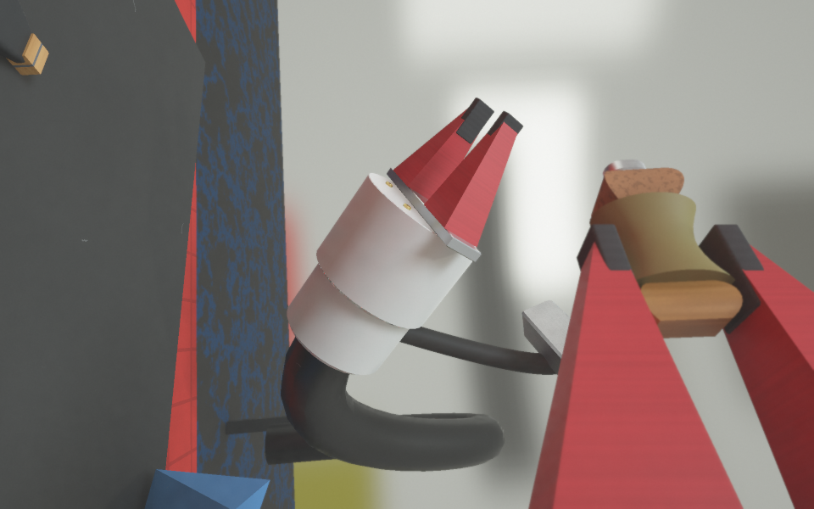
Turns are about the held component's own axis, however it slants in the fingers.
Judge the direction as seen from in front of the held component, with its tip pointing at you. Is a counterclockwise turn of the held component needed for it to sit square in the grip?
Yes
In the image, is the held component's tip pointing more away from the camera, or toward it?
Away
